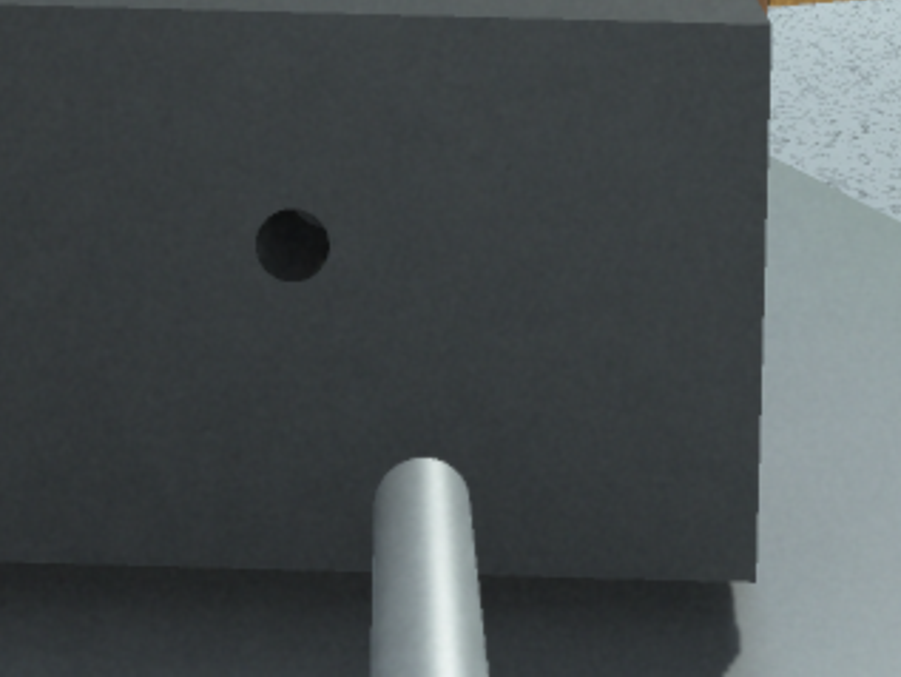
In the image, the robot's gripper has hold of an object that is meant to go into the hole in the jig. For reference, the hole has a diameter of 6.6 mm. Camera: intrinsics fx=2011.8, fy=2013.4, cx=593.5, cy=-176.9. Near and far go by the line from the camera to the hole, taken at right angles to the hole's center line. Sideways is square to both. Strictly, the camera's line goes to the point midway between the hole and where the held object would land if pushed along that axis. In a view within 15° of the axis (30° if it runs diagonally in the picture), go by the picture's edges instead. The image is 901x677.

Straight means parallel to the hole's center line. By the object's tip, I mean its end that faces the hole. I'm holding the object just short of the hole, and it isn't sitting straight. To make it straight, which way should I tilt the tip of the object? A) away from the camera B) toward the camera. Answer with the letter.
B

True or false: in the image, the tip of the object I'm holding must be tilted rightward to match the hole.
True

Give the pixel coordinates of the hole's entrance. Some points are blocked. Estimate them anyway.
[292, 245]

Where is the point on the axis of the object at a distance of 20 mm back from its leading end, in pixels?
[427, 631]

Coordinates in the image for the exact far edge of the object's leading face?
[407, 536]

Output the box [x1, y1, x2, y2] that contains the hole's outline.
[255, 208, 329, 282]

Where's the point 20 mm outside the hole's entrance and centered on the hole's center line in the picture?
[252, 308]

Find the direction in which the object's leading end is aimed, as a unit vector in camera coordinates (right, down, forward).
[-0.10, -0.04, 0.99]

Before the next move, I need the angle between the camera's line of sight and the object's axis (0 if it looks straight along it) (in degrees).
21°

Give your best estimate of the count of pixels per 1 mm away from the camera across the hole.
11.2

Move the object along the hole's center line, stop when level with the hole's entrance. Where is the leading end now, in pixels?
[467, 314]
